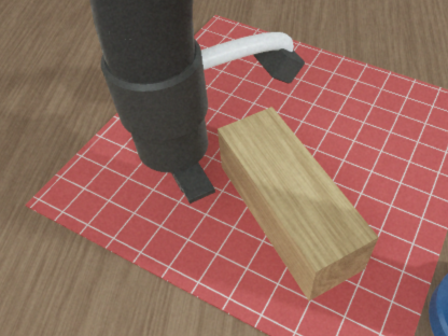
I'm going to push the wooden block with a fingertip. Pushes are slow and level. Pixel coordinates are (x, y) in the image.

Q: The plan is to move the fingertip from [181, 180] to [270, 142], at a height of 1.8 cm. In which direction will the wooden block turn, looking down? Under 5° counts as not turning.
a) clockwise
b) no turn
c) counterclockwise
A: a
